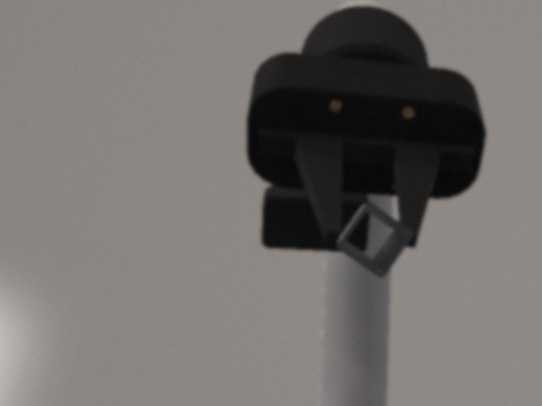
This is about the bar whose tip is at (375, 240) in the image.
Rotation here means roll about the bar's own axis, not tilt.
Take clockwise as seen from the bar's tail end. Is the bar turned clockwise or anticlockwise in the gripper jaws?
Anticlockwise
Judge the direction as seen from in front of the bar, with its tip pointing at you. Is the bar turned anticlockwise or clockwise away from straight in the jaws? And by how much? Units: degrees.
Clockwise, 31.5 deg
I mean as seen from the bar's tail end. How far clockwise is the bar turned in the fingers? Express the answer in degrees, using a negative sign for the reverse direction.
-31.5
